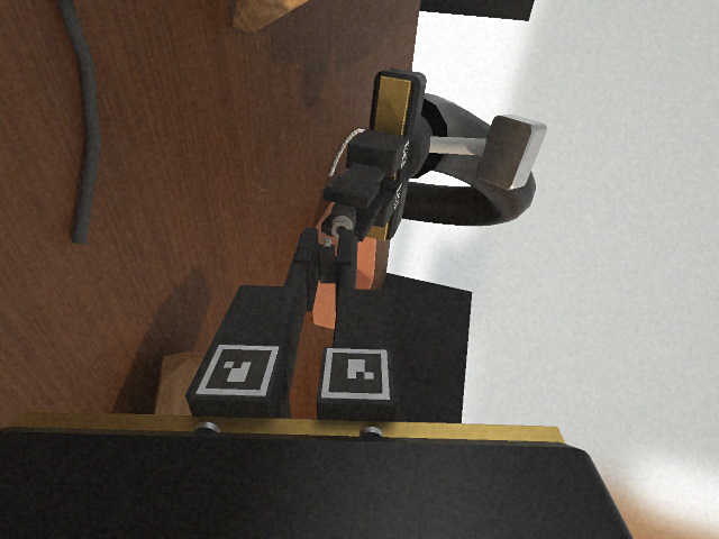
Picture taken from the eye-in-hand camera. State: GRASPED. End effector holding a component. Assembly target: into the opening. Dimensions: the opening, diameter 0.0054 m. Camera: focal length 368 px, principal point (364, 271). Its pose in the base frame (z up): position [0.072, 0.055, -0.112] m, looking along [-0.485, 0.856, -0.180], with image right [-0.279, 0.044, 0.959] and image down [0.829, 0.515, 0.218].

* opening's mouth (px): (341, 230)
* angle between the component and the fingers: 7°
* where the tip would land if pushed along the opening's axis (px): (328, 228)
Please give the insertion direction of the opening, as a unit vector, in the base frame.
[-0.87, 0.42, -0.27]
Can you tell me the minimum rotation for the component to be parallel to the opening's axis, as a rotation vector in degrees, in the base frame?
[3, 7, 0]
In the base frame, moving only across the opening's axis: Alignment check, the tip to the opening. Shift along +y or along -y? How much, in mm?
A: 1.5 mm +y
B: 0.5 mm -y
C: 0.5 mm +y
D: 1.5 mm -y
A
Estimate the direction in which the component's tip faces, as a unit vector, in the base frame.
[-0.83, 0.41, -0.38]
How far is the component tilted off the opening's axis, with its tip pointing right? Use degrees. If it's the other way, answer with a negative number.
-7
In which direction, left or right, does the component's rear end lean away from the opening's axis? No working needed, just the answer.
right
